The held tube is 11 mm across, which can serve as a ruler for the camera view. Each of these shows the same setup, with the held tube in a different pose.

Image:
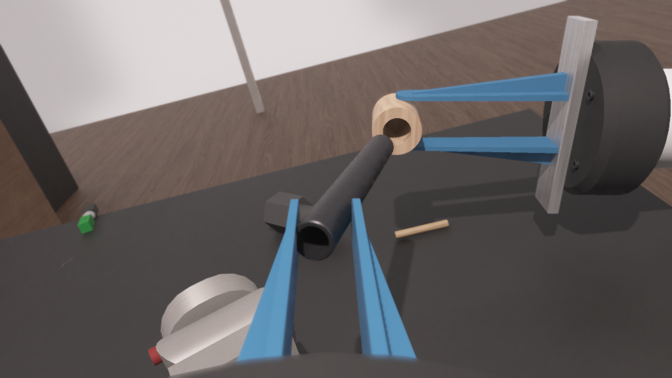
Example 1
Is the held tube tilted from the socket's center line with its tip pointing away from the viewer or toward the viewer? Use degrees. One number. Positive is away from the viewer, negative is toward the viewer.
7.0
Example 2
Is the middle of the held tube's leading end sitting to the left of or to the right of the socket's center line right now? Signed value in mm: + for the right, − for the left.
-7.7
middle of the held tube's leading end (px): x=380, y=147
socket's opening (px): x=396, y=131
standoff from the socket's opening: 24.6 mm

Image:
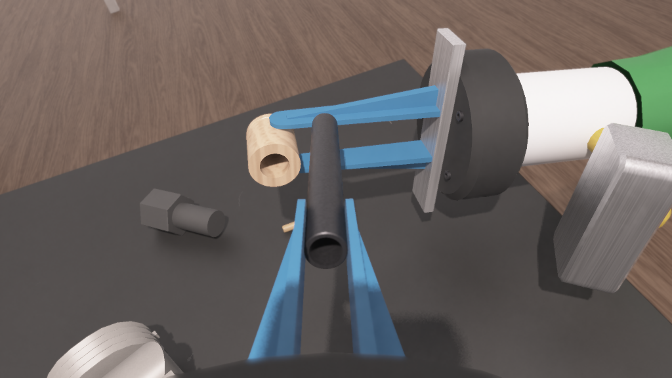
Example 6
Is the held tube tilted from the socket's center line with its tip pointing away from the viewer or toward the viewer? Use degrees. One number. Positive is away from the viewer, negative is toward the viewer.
13.0
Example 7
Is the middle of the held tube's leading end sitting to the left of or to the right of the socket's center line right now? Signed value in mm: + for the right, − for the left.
25.1
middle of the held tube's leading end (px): x=324, y=125
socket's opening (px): x=274, y=166
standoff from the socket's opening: 3.2 mm

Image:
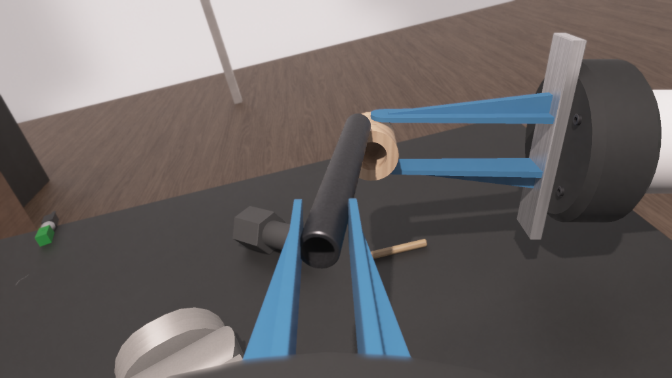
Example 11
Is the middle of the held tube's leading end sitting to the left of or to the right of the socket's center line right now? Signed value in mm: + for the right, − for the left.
-5.1
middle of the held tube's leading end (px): x=358, y=126
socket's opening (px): x=371, y=156
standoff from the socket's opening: 0.8 mm

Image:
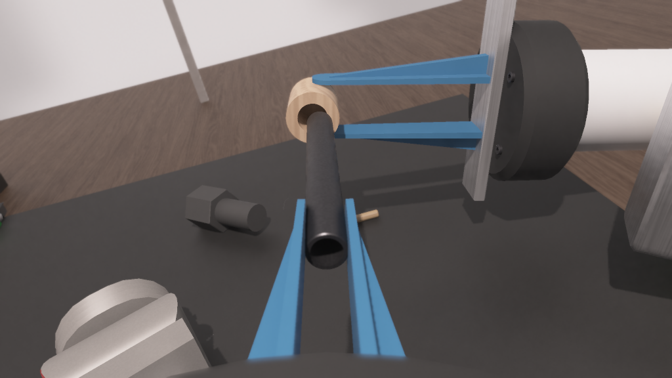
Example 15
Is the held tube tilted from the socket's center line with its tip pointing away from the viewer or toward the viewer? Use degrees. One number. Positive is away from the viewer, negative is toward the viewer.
-0.4
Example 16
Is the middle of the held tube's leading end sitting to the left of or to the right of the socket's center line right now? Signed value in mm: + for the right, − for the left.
3.1
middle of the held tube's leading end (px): x=319, y=123
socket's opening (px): x=312, y=118
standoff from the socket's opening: 7.8 mm

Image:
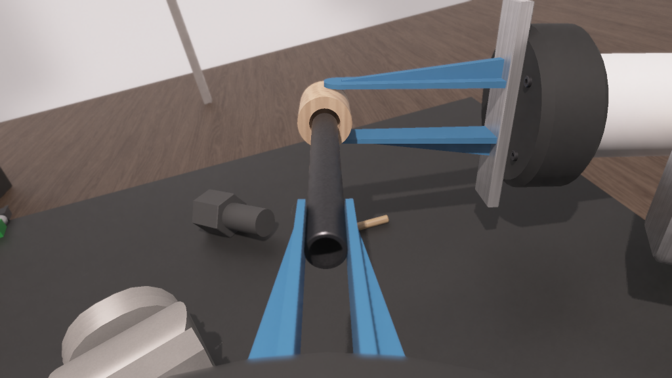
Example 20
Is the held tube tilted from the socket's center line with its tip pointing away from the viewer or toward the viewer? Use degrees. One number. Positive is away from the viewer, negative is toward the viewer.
0.0
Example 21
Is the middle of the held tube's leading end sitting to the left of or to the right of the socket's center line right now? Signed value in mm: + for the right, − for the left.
0.0
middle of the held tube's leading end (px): x=324, y=125
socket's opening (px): x=324, y=123
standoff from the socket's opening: 2.6 mm

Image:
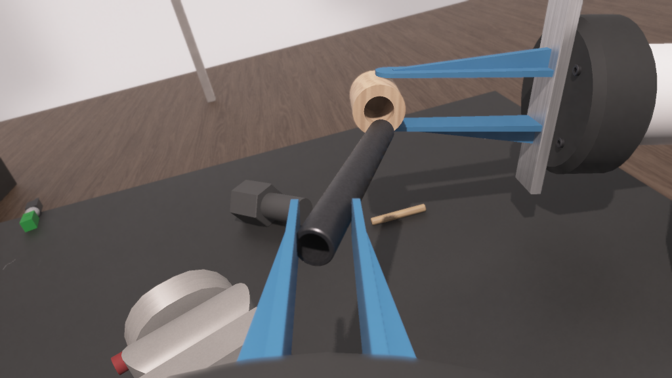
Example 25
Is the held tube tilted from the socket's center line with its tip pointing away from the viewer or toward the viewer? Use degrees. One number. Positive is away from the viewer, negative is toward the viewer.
7.3
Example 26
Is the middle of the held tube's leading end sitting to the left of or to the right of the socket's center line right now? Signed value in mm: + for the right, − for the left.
-1.9
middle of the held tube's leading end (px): x=381, y=131
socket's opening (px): x=379, y=111
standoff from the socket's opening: 13.7 mm
